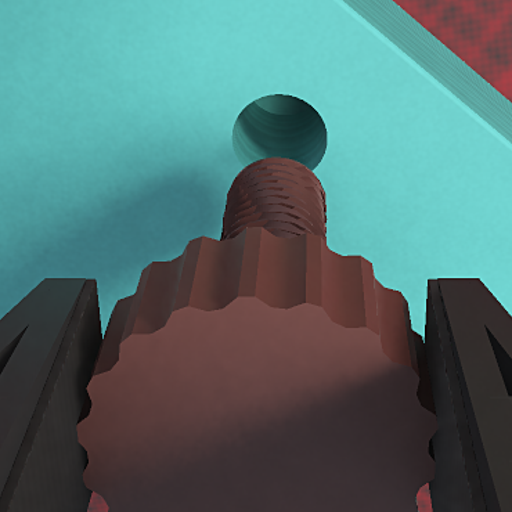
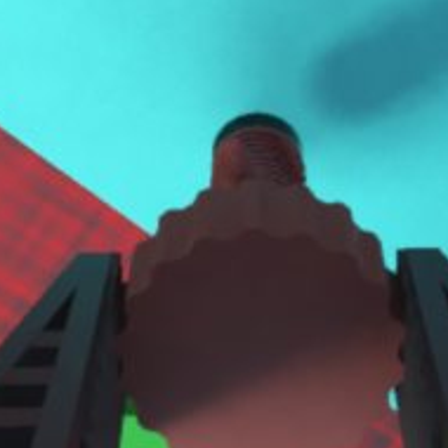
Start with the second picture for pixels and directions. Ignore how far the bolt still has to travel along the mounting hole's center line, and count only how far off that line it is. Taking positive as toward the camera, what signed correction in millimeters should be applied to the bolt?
-3.2 mm
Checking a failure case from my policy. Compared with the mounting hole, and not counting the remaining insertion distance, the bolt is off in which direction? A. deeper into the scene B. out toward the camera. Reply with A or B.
B
